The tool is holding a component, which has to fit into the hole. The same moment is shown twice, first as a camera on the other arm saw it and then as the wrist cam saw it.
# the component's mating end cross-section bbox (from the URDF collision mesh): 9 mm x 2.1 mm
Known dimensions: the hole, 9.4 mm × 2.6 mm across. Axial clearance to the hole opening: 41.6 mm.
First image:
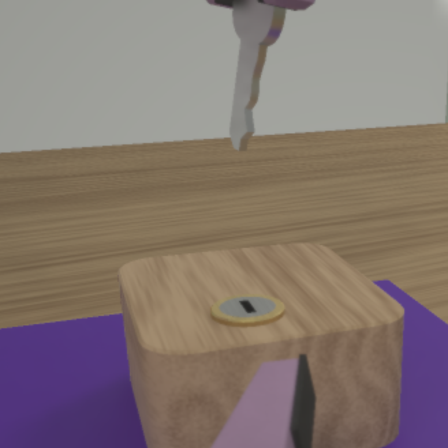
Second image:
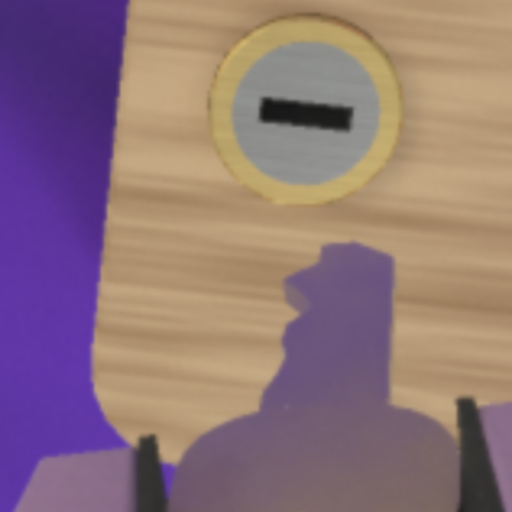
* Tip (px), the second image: (340, 254)
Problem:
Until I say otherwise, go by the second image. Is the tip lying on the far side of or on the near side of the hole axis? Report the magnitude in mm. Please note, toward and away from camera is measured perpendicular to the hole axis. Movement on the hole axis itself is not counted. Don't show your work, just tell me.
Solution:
0 mm
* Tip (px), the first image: (240, 149)
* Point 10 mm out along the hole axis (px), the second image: (311, 142)
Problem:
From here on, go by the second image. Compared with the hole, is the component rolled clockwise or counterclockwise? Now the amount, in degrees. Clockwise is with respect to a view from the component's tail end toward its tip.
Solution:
Counterclockwise, 14°
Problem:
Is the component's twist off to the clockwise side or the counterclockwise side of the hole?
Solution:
counterclockwise
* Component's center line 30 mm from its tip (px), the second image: (319, 465)
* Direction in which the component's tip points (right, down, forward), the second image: [0.13, -0.52, 0.85]
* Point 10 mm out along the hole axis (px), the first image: (245, 271)
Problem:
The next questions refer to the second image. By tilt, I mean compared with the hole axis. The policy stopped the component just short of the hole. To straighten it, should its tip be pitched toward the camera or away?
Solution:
Its tip should be pitched away from the camera.
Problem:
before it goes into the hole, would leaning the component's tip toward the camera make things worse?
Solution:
yes
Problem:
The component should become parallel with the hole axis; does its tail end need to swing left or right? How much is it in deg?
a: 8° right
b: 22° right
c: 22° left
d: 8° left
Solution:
a
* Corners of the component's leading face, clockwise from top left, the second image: (321, 244), (355, 241), (358, 265), (324, 267)
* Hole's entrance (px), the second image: (305, 114)
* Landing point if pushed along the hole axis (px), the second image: (311, 117)
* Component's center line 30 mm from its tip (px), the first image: (256, 20)
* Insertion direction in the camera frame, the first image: [-0.02, 0.92, 0.39]
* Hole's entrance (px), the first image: (247, 306)
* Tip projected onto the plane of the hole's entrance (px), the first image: (247, 305)
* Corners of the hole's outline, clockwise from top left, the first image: (238, 301), (247, 300), (256, 312), (247, 313)
